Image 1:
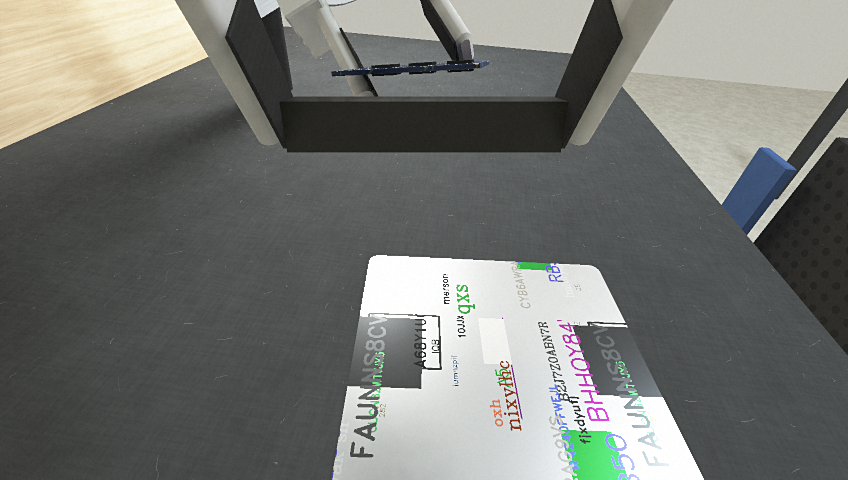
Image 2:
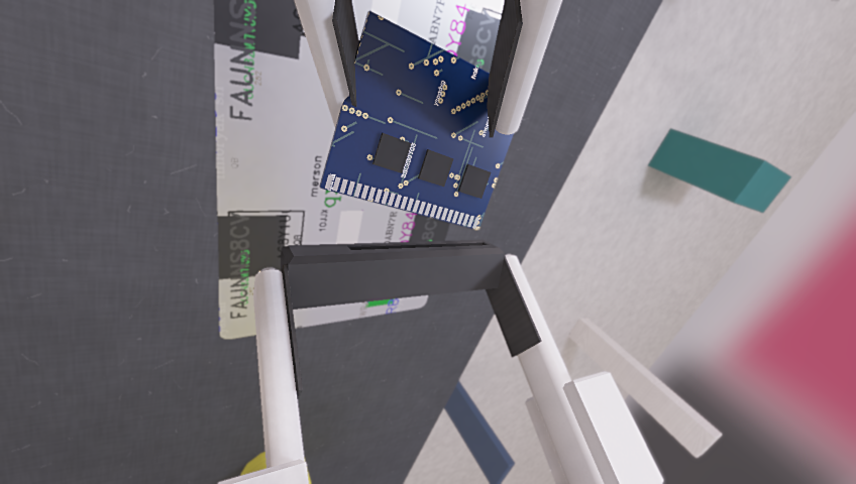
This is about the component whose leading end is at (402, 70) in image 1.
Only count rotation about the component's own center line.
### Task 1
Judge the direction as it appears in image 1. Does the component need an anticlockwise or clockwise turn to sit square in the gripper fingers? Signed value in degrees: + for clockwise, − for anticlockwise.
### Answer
-25.8
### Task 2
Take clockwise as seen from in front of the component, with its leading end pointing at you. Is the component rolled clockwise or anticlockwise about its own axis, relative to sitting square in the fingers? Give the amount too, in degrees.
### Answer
25.8 deg clockwise
